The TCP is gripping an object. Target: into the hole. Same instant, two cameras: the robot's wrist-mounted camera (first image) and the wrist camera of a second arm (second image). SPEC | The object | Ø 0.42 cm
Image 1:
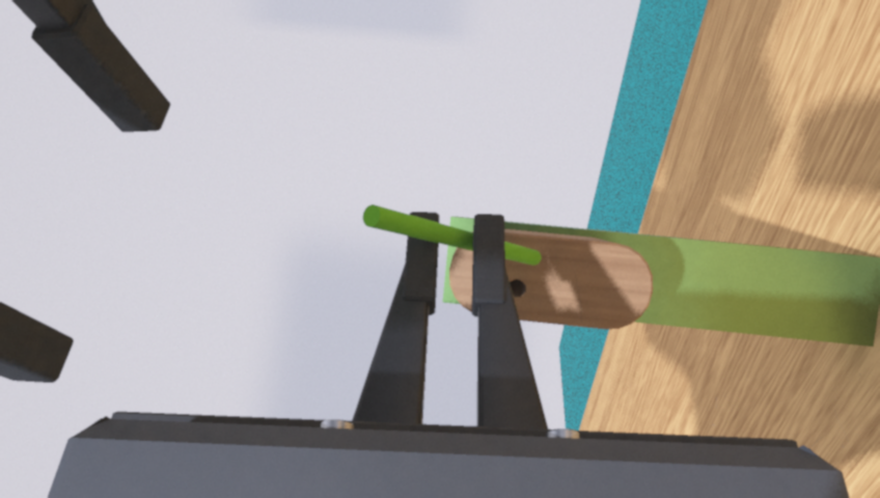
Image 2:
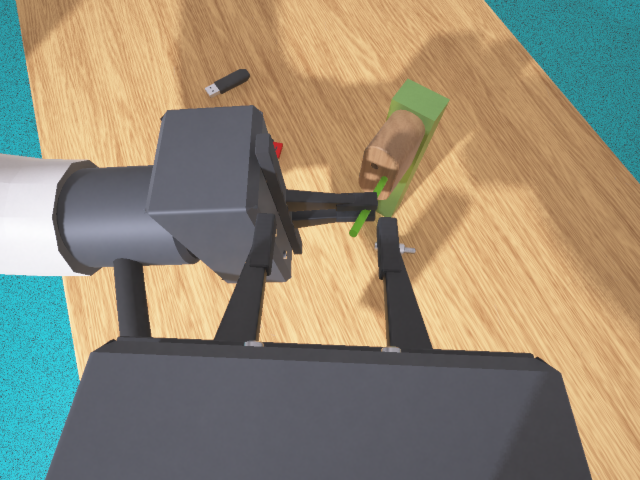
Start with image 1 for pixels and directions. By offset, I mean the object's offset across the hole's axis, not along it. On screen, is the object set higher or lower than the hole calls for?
higher
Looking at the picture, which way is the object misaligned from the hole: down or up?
Up
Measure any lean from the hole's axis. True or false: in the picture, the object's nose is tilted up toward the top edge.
False
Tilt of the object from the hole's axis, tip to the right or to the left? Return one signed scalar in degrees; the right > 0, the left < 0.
31
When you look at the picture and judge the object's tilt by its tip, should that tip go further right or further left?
The tip should go further left.
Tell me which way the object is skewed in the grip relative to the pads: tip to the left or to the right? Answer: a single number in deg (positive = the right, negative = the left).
33
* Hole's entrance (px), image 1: (516, 288)
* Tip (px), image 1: (534, 257)
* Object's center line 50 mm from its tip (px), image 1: (426, 229)
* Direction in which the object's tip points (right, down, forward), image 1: [0.57, 0.13, 0.81]
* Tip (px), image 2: (384, 179)
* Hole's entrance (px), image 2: (374, 166)
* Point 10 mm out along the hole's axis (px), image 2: (365, 177)
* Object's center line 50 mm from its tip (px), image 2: (362, 217)
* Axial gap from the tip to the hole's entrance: 2 mm
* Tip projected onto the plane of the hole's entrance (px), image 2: (386, 176)
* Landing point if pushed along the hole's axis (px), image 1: (533, 256)
